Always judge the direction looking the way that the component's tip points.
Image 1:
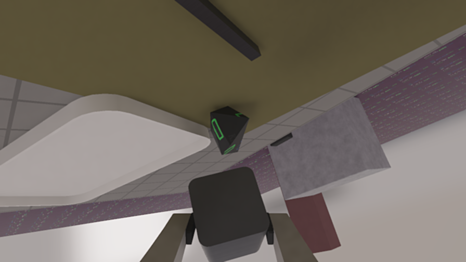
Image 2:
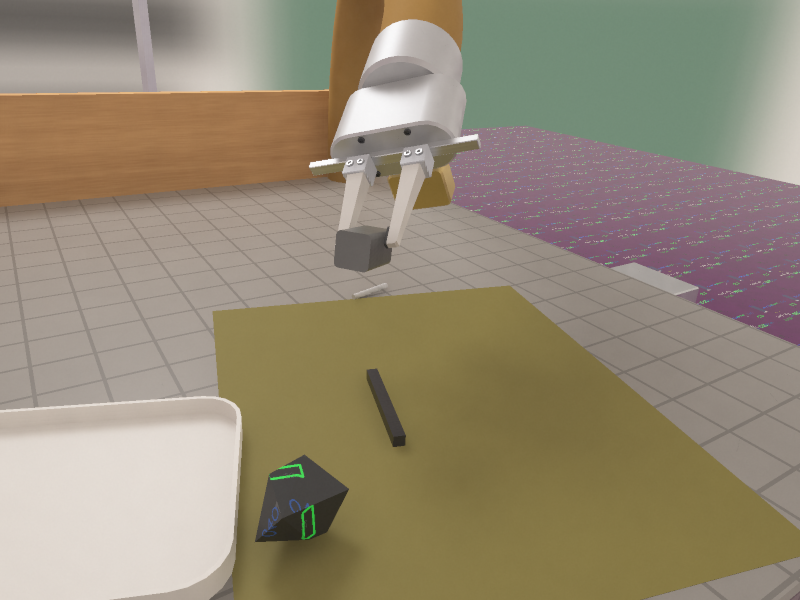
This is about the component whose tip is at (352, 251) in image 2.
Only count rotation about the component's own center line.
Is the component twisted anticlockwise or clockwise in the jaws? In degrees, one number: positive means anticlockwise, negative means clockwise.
15

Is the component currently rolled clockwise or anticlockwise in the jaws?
anticlockwise
